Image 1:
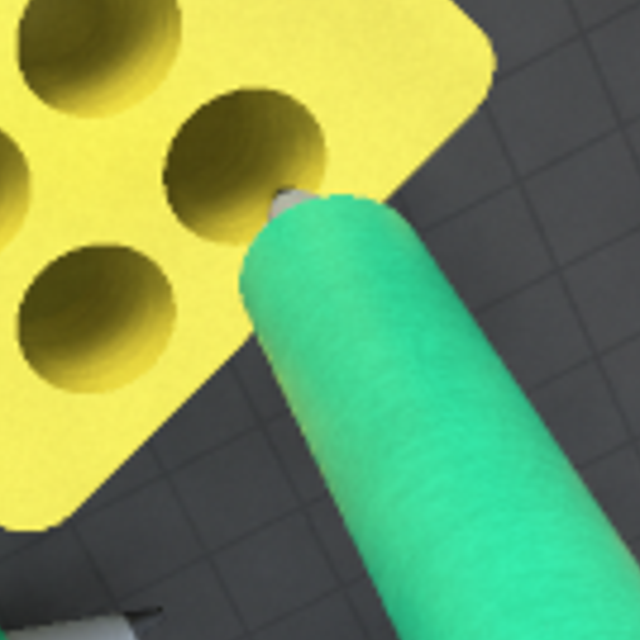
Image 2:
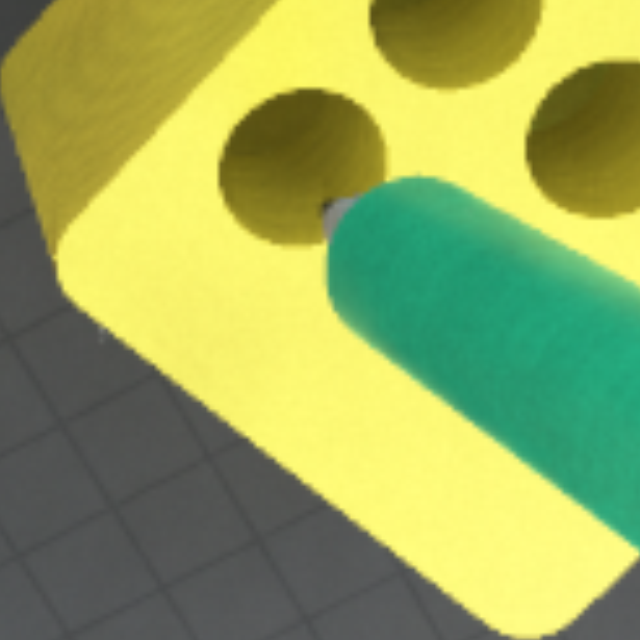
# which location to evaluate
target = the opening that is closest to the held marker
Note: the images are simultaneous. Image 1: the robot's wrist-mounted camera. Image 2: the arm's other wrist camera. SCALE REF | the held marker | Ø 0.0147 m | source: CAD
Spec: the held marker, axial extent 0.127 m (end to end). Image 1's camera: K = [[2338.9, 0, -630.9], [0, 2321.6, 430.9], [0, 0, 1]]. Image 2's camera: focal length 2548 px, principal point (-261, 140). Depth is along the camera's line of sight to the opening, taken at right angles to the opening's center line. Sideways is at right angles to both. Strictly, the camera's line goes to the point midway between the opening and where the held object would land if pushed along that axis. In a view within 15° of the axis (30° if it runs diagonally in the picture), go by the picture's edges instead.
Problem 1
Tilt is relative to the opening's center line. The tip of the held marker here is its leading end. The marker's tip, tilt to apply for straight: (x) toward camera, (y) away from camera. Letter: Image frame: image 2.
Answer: x
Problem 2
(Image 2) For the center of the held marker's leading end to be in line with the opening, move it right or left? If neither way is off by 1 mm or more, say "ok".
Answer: ok
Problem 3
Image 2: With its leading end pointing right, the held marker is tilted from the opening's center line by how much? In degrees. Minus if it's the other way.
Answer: -11
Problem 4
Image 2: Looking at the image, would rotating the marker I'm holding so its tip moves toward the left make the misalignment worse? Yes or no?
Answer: Yes
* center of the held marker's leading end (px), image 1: (283, 193)
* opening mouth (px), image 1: (244, 167)
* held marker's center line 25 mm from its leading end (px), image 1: (348, 307)
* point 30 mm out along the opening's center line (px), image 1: (373, 252)
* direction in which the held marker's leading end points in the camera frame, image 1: [0.13, -0.47, 0.88]
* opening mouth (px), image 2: (303, 168)
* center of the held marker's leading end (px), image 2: (327, 209)
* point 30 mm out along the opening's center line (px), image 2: (382, 301)
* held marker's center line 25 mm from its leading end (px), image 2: (444, 285)
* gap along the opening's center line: 10.0 mm
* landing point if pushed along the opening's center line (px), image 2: (303, 168)
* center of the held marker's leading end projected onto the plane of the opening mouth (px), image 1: (244, 167)
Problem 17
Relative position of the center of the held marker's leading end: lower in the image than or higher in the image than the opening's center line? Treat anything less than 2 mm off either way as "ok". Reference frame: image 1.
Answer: ok
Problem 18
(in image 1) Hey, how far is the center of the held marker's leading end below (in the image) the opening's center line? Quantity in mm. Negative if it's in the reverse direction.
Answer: 0.0
